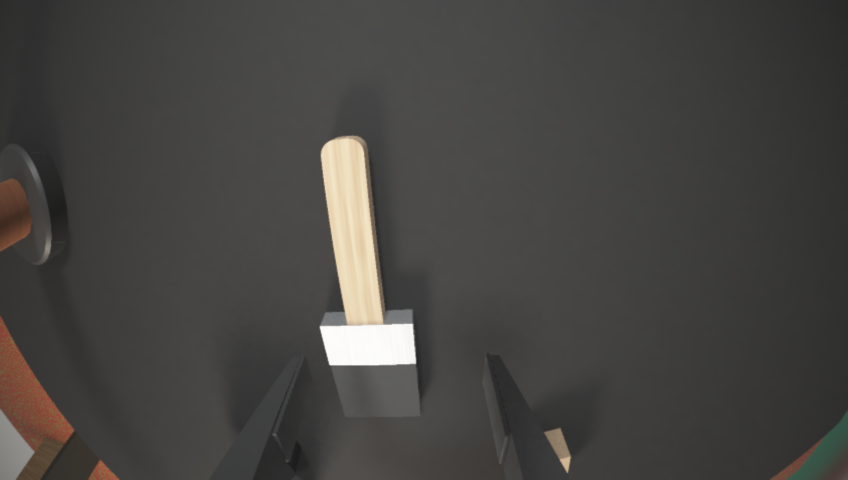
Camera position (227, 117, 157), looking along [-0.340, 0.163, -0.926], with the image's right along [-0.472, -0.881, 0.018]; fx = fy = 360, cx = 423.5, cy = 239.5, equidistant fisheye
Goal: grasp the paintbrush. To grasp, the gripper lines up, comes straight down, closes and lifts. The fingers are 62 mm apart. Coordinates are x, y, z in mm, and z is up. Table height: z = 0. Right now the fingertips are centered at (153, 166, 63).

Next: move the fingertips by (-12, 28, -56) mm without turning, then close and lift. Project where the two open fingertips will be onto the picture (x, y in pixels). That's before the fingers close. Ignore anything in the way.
(307, 329) and (425, 329)

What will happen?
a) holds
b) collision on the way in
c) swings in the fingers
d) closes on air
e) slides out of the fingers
a

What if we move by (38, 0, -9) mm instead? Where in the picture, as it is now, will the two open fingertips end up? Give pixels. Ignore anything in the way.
(253, 276) and (434, 274)

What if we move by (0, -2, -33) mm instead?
(332, 316) and (477, 314)

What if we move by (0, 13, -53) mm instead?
(315, 305) and (441, 304)
